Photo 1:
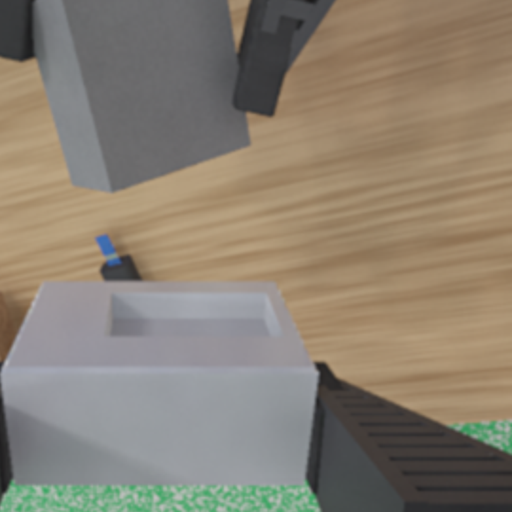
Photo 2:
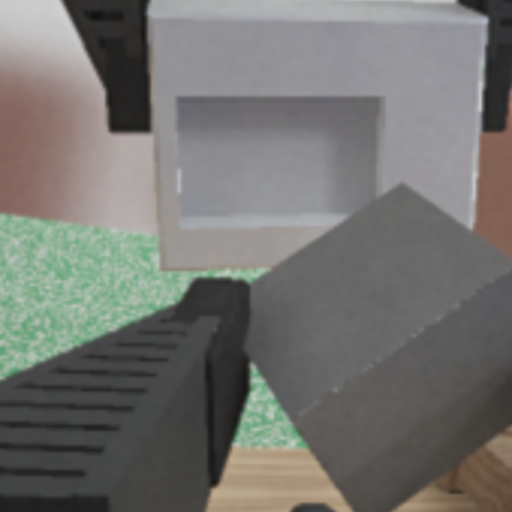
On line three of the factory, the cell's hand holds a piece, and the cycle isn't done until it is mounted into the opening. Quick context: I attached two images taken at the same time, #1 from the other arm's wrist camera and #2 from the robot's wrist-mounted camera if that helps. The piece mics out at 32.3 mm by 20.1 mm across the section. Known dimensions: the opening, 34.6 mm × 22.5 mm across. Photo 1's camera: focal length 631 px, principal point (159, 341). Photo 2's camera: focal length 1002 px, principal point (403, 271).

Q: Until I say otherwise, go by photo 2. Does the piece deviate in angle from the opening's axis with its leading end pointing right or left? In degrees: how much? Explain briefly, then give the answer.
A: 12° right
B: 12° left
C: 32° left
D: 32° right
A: Leading end at (341, 293)
30 mm back along its center line: (425, 384)
If it were straight, that would be at (374, 386)
The difference has a component of 50.4 px right
At about 8.14 px/mm, that's 50.4 / 8.14 = 6.2 mm
Its rear end leans asin(6.2 / 30) = 12° that way, so its leading end points left
So: B
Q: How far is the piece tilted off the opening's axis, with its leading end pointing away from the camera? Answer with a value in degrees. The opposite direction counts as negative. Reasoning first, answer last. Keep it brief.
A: Leading end at (341, 293)
30 mm back along its center line: (425, 384)
If it were straight, that would be at (374, 386)
The difference has a component of 17.8 px farther from the camera
At about 7.11 px/mm, that's 17.8 / 7.11 = 2.5 mm
Its rear end leans asin(2.5 / 30) = 5° that way, so its leading end points closer to the camera
So: -5
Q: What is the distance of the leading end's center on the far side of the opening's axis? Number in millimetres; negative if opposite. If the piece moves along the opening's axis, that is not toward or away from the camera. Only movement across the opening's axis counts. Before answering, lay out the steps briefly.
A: Photo 2: leading end at (341, 293), opening at (282, 162)
Photo 1: leading end at (160, 166), opening at (191, 313)
Let g be the gap along the axis, d the offset away from photo 2's camera, and s the offset to the right in photo 2
s ≈ 2.2 mm
In photo 2 it looks 21.0 mm out along the axis: 0.27 g + 0.96 d - 0.02 s = 21.0
In photo 1 it looks 30.1 mm out along the axis: 0.92 g + 0.37 d - 0.14 s = 30.1
Solving: g = 27.3 mm, d = 14.2 mm
So: +14.2
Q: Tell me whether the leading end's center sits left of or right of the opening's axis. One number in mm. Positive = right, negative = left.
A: +2.2
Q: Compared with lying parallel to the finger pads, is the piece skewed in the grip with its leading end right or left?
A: Left
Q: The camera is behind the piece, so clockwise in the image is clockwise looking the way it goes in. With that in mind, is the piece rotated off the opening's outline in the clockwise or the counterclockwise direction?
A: It's rotated off in the counterclockwise direction.
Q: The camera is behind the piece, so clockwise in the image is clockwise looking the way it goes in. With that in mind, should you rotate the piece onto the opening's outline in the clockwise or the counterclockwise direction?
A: Rotate it in the clockwise direction.
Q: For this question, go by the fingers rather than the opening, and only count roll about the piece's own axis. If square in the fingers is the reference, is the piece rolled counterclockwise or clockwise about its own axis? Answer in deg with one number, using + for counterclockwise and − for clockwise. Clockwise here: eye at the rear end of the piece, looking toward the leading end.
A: +29
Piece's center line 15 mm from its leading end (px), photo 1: (143, 90)
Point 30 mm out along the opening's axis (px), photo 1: (194, 165)
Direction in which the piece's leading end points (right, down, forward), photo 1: [0.22, 0.88, 0.42]
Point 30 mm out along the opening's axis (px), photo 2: (299, 217)
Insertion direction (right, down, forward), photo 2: [-0.19, -0.36, 0.91]
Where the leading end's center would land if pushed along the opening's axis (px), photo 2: (319, 234)
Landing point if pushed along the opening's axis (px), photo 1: (160, 290)
